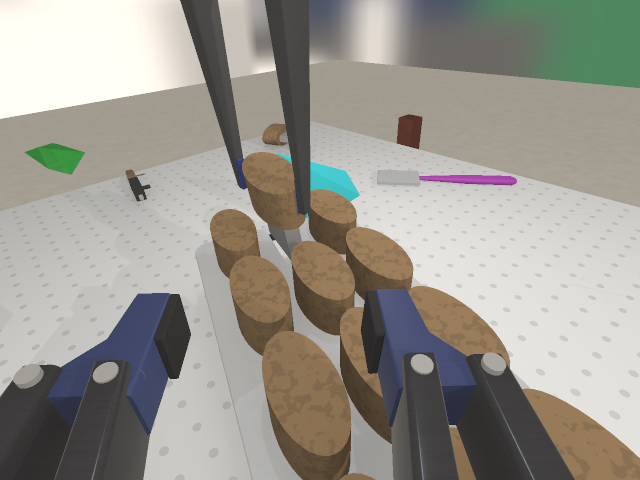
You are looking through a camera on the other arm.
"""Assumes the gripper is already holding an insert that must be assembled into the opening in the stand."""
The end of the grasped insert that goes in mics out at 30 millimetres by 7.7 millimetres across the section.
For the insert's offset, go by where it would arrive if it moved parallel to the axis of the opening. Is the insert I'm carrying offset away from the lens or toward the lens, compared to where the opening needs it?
It's offset toward the lens.
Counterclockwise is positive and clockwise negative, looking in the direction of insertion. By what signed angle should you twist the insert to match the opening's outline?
-5.2°
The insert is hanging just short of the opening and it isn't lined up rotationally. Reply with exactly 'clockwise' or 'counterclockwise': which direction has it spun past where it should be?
counterclockwise
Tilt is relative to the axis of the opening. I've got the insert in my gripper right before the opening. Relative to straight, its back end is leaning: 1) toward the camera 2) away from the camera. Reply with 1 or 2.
1
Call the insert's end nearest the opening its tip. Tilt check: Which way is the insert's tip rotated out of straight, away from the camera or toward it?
The tip is rotated 7.4° away from the camera.
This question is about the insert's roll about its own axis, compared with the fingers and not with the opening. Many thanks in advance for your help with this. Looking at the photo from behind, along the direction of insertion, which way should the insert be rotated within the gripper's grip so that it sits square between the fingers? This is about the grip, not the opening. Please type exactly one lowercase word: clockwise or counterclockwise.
counterclockwise
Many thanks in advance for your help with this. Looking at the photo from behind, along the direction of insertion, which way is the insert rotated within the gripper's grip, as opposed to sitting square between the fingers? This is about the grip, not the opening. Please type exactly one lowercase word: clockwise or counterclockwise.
clockwise
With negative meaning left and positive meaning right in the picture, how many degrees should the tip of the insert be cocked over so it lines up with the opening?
-5.5°
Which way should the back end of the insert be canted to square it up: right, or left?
It should be canted right.
